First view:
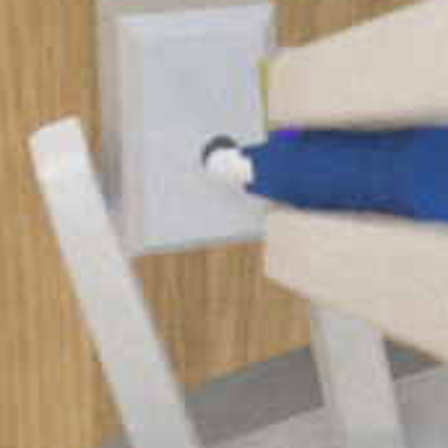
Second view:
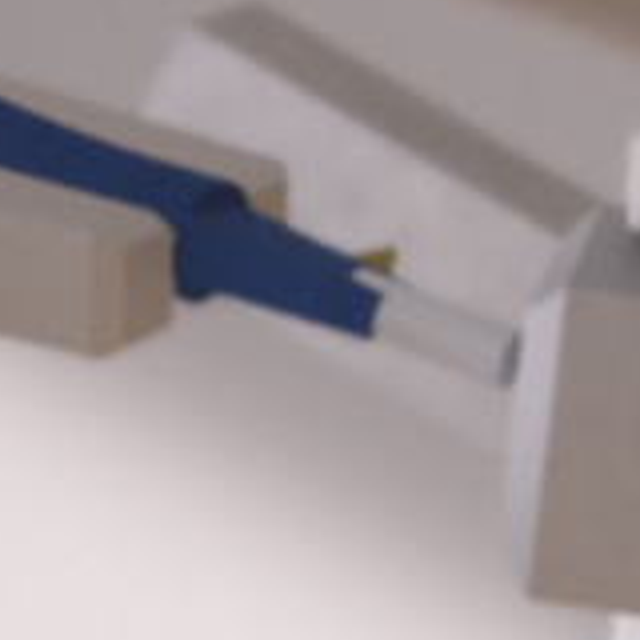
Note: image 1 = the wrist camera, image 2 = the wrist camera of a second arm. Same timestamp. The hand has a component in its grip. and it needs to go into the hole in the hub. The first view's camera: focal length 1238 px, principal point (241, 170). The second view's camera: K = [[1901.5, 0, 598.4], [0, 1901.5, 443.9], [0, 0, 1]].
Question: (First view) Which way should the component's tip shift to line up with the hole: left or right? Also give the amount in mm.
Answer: 0 mm
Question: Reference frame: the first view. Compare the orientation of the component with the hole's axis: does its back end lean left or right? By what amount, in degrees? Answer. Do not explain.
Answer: Right, 8°
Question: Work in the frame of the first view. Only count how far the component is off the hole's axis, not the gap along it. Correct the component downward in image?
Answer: No
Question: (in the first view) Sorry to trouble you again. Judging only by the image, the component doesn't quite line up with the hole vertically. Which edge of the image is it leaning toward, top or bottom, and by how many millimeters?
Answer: Bottom, 1 mm
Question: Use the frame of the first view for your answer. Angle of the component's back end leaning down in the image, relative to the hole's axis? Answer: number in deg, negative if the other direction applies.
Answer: -19
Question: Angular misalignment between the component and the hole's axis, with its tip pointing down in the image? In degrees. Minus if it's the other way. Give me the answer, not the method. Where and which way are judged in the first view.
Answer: +19
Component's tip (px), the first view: (222, 166)
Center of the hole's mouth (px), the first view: (220, 154)
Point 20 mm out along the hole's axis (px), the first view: (270, 215)
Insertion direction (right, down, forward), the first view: [-0.30, -0.35, 0.89]
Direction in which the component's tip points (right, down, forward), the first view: [-0.41, -0.02, 0.91]
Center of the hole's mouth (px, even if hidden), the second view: (533, 357)
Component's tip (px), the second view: (513, 361)
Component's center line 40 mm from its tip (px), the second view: (45, 177)
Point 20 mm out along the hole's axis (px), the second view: (248, 316)
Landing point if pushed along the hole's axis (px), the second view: (531, 363)
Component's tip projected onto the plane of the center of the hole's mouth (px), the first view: (219, 163)
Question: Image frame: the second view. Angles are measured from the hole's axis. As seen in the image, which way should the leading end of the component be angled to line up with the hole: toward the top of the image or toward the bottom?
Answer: top
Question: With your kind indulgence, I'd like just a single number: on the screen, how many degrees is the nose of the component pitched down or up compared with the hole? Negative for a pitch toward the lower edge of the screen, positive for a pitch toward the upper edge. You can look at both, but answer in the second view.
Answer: -12°
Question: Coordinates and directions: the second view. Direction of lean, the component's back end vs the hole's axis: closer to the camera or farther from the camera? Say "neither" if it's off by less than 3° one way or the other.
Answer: Farther
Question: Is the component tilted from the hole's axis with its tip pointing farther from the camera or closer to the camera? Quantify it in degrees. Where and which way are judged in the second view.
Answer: Closer, 17°
